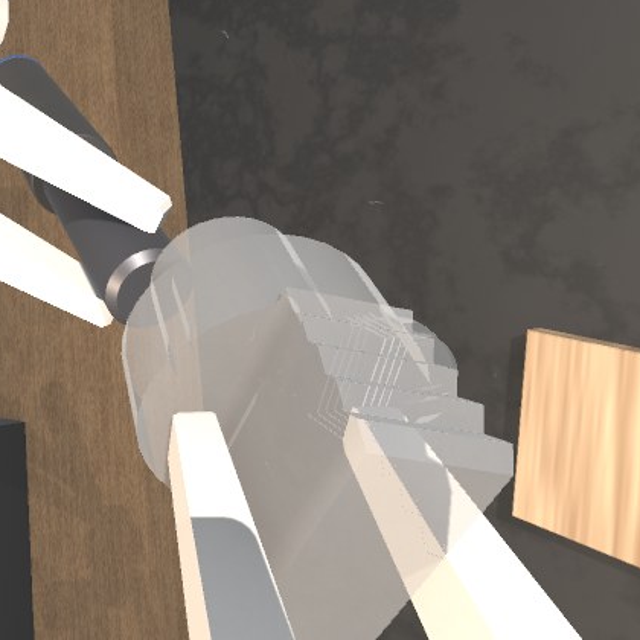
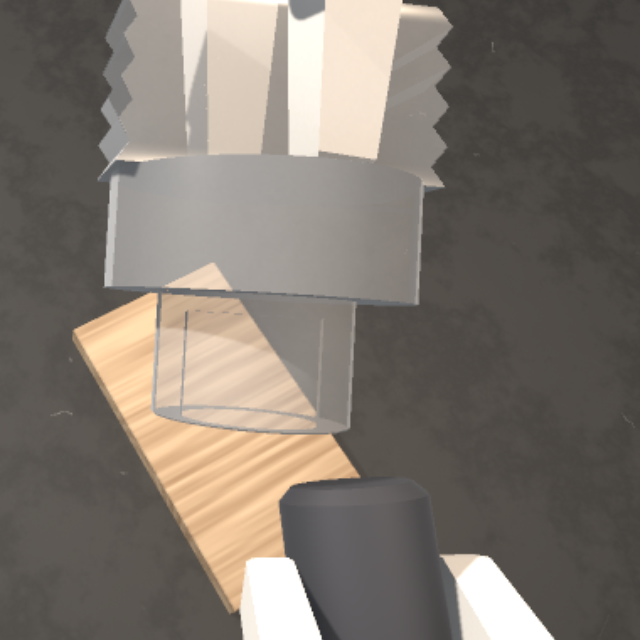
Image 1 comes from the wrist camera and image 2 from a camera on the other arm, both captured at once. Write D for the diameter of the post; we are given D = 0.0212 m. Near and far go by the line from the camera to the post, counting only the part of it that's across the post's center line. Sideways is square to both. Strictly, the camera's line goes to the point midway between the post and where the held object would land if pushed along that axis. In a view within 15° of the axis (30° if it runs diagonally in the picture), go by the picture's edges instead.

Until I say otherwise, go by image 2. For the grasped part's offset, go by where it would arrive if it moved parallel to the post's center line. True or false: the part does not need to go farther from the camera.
True
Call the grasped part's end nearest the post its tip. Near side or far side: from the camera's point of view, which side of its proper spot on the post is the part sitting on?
Far side
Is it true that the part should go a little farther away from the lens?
No
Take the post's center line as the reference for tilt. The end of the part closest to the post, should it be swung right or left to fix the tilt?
It should be swung right.
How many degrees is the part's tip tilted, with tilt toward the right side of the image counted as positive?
-10°
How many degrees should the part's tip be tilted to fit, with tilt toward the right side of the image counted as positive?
10°
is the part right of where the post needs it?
no
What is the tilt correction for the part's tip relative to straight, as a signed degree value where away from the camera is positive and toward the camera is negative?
-6°
